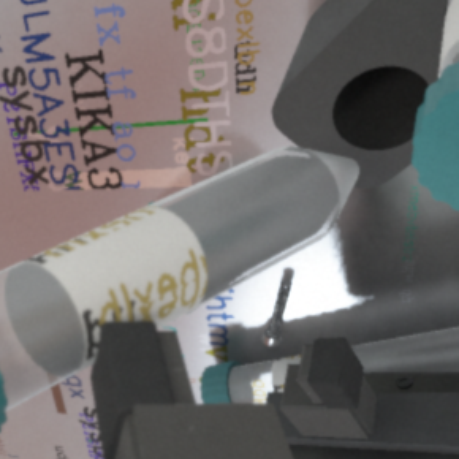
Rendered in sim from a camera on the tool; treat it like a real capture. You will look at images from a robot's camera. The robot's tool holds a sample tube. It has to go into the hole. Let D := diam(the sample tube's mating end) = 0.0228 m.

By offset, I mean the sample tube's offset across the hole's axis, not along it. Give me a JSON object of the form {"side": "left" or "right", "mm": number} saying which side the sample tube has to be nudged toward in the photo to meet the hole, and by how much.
{"side": "right", "mm": 4.3}
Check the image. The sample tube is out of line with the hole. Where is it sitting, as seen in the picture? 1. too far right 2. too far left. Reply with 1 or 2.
2
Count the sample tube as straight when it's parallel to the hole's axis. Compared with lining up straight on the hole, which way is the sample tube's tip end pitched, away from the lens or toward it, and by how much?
Away from the lens, 7°
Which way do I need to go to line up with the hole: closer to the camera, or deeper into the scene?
Deeper into the scene.
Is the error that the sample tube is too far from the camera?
No
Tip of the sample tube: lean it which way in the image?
Left
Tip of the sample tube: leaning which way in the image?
Right
